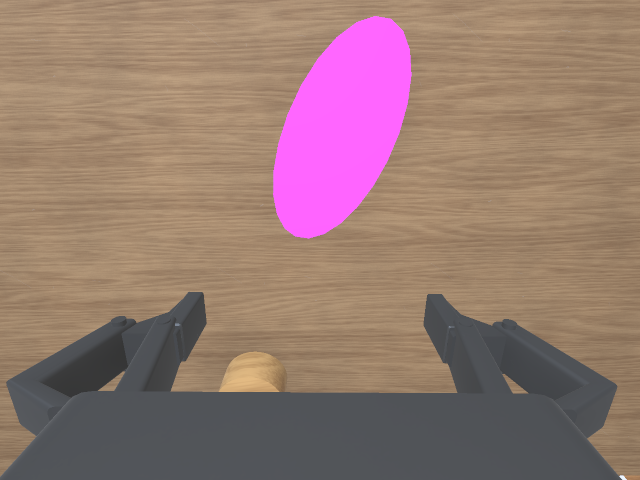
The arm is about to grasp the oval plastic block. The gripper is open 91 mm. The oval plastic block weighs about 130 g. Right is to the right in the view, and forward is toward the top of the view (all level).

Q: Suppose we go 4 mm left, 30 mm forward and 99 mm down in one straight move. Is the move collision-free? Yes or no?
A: Yes
